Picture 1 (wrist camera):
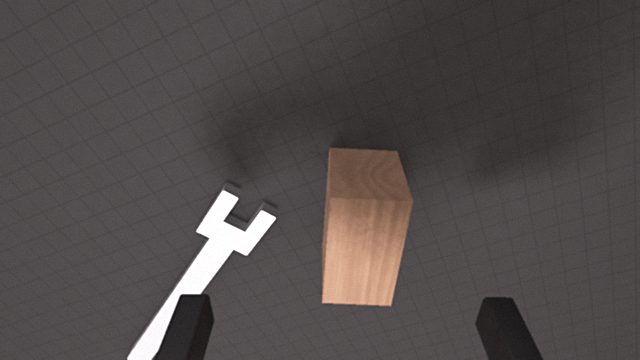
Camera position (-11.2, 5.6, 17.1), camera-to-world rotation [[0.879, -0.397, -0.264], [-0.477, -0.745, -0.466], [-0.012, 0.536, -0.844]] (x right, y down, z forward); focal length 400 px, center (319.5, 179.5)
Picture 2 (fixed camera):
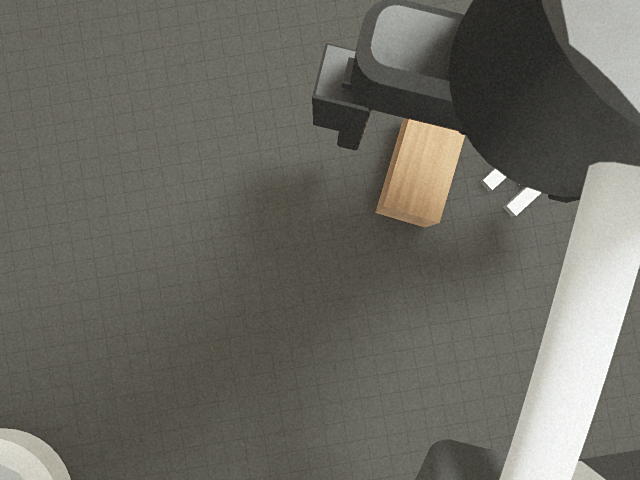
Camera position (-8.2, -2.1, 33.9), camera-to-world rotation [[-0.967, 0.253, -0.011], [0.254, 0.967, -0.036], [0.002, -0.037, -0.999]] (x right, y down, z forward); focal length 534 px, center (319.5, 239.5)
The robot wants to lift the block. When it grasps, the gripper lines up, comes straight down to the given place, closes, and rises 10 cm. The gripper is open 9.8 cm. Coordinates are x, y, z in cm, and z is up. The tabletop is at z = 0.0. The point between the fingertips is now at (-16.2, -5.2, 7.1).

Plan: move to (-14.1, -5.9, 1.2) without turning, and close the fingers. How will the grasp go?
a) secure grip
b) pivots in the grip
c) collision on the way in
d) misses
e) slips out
a
